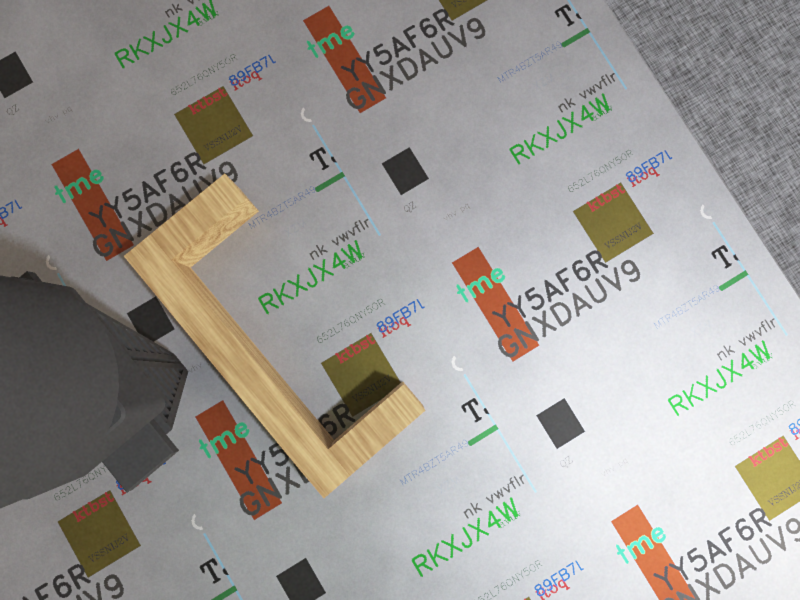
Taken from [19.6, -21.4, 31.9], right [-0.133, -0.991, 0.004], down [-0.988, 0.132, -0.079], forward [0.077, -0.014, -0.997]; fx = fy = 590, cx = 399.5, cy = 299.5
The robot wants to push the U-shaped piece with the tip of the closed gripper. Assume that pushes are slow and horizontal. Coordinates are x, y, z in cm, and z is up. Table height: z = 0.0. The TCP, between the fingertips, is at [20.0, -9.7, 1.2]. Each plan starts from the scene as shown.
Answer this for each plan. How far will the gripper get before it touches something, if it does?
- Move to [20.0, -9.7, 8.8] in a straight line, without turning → All the way
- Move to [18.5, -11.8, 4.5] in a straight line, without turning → All the way
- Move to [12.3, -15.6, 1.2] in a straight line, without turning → All the way
